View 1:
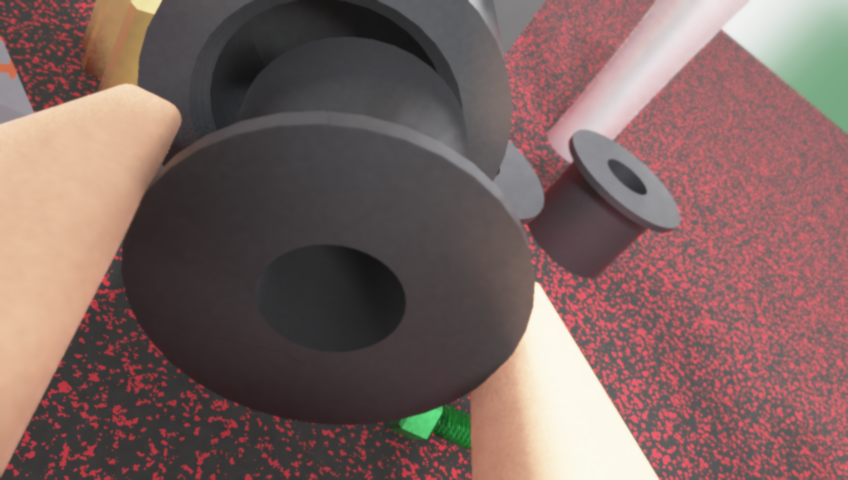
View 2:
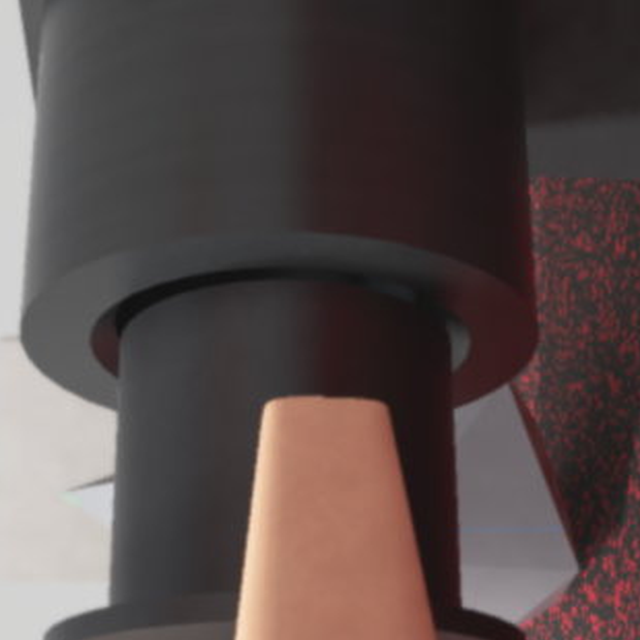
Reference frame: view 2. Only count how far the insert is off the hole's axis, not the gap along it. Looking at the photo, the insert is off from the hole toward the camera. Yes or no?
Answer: Yes

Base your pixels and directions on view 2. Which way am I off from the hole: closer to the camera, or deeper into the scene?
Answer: Closer to the camera.
